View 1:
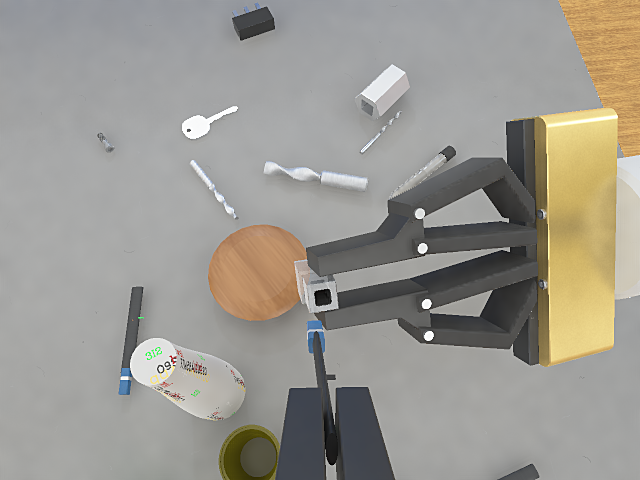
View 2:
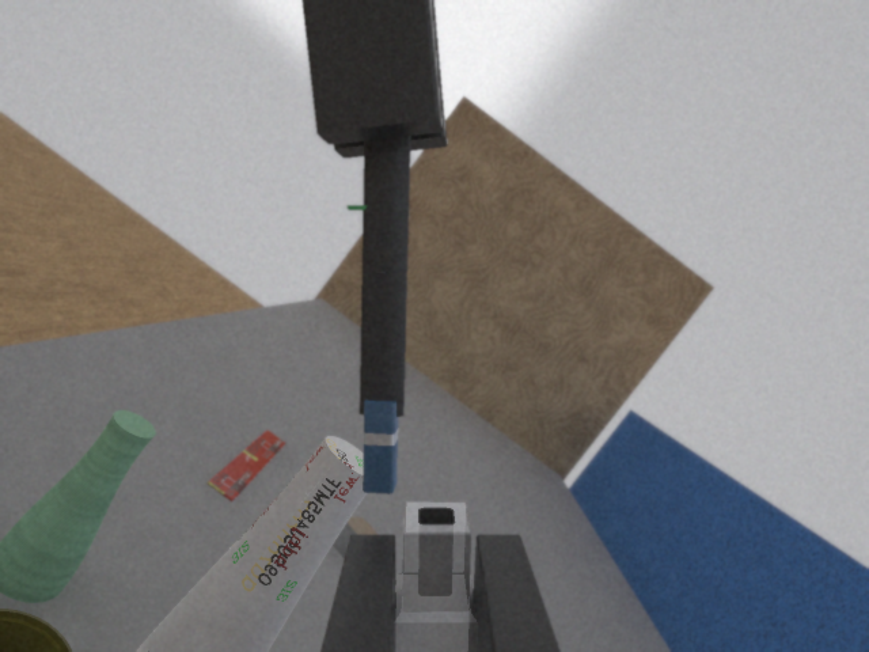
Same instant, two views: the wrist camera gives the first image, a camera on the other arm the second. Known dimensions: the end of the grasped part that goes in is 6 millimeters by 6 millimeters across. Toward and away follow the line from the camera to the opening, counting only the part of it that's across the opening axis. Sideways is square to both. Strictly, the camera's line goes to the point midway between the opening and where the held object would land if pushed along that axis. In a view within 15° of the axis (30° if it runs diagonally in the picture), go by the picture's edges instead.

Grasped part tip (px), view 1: (314,327)
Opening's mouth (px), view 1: (322,297)
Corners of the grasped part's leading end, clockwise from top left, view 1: (306,320), (321,320), (321,334), (306,334)
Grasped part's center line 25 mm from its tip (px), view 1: (318,354)
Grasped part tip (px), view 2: (380,488)
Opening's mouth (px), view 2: (436,516)
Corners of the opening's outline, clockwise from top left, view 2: (419,508), (452,508), (454,524), (419,524)
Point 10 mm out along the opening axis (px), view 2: (437,466)
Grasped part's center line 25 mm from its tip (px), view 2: (382,361)
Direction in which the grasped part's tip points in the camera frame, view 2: [-0.03, 0.99, 0.11]
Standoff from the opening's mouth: 3.1 mm
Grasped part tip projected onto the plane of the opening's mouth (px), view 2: (380,502)
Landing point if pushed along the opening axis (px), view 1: (313,324)
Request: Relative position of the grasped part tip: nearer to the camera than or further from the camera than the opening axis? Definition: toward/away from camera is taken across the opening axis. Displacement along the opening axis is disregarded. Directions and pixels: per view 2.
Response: Further
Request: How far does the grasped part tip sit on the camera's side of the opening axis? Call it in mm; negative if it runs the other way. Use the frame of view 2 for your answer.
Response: -5.5
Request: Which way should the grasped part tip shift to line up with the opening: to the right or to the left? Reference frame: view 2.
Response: Right
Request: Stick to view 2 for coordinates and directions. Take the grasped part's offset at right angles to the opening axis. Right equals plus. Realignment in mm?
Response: 10.8 mm
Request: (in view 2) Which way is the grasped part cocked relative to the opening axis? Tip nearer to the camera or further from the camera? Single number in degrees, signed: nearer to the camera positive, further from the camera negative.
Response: +4
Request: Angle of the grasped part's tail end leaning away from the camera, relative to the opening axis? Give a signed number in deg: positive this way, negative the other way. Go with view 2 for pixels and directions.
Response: +4
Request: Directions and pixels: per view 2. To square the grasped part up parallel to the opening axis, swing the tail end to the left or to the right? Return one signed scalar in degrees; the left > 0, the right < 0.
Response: +1
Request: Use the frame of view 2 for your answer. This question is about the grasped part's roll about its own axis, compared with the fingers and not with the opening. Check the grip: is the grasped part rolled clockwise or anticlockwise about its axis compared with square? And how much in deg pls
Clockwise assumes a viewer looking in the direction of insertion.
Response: 0°
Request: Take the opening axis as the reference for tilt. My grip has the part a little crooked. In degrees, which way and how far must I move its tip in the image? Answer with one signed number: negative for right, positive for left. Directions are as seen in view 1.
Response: 4°
